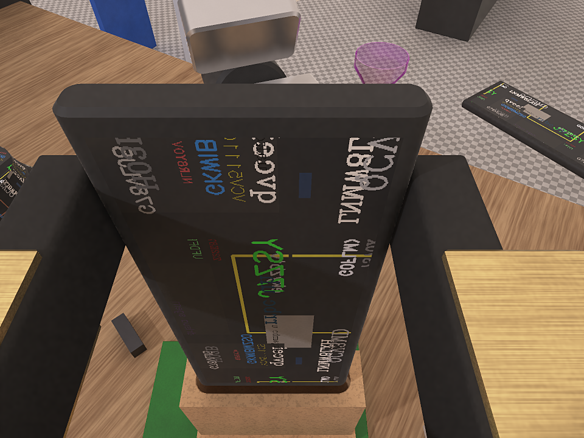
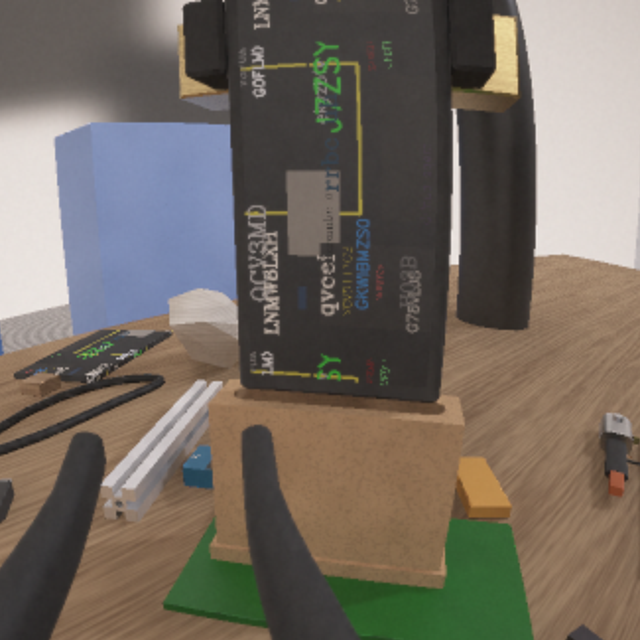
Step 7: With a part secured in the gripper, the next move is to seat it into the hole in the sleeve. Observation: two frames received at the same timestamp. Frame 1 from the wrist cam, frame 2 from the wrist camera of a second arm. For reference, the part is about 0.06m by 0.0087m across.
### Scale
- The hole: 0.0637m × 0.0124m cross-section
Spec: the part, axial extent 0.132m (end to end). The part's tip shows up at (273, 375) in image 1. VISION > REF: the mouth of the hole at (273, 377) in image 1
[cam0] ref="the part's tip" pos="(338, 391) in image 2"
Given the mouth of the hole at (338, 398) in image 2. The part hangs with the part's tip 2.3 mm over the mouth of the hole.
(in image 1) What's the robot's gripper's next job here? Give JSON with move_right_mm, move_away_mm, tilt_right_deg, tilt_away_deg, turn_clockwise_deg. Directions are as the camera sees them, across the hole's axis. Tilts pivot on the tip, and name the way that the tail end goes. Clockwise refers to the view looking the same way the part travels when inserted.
{"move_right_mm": 0.0, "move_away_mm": 0.0, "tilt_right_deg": 0, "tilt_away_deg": 0, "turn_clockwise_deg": 0}
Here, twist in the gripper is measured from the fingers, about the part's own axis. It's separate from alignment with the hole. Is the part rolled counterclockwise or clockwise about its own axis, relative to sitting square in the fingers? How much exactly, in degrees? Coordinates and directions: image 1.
0 degrees
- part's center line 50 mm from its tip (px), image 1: (267, 322)
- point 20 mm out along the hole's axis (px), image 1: (271, 359)
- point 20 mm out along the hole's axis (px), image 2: (340, 333)
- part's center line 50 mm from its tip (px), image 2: (341, 220)
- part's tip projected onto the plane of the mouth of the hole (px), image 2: (338, 398)
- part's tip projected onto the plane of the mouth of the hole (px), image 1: (273, 377)
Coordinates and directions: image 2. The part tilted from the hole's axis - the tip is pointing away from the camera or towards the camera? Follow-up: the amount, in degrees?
0 degrees
